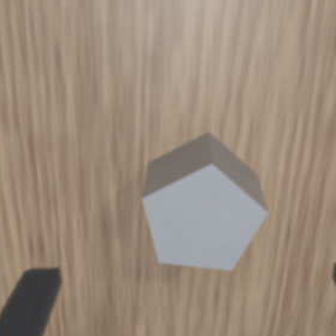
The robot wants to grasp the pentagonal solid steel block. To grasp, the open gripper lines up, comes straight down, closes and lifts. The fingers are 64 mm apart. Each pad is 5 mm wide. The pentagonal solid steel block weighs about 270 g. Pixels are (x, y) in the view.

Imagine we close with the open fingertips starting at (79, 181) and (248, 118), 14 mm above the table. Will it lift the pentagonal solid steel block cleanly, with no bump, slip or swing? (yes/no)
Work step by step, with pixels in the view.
Way in: clear.
Between the pads: nothing. They close 3 mm to the side of it.
Answer: no
